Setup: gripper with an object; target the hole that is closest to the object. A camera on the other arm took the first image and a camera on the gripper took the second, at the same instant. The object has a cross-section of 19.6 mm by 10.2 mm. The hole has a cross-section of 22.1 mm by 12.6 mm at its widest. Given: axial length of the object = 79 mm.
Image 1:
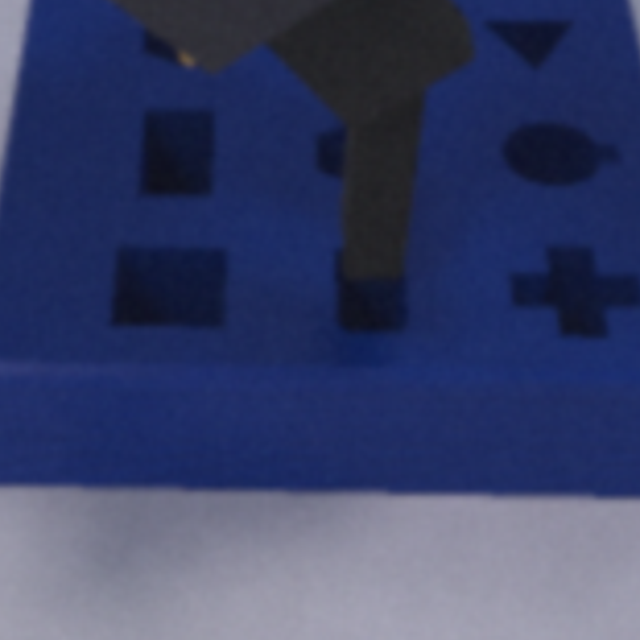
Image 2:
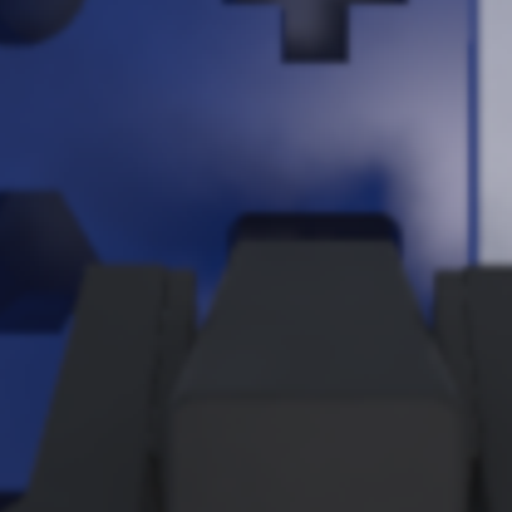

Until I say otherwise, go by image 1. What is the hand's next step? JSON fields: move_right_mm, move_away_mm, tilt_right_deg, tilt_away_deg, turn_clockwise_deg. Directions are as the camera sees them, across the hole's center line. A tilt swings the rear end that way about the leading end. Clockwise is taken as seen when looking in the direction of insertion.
{"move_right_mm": 0.8, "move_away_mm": 0.1, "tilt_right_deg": 0, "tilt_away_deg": 0, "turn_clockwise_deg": 0}
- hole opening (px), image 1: [371, 288]
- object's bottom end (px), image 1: [371, 241]
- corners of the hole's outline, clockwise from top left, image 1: [333, 245], [403, 245], [410, 333], [337, 332]
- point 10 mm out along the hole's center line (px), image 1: [375, 247]
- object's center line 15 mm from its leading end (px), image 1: [378, 176]
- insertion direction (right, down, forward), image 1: [0.05, 0.65, 0.76]
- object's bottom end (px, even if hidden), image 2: [315, 282]
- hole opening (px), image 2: [314, 262]
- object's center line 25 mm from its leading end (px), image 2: [315, 320]
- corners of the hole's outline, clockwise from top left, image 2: [226, 211], [403, 211], [403, 312], [226, 312]
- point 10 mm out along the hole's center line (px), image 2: [315, 274]
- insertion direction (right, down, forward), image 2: [0.00, -0.07, 1.00]
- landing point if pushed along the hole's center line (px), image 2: [315, 268]
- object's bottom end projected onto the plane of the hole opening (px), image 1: [366, 288]
